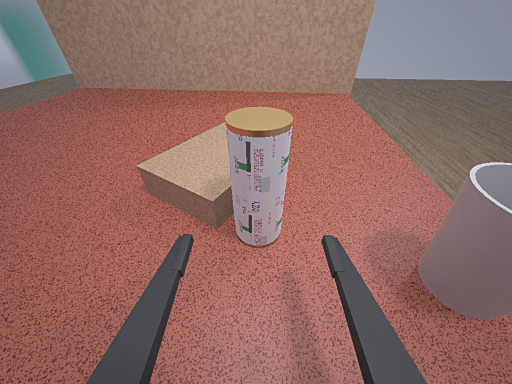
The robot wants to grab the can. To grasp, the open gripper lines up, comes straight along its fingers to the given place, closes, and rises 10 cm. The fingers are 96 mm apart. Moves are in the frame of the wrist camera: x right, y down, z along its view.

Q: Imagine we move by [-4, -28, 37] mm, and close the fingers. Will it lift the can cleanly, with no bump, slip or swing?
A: No.
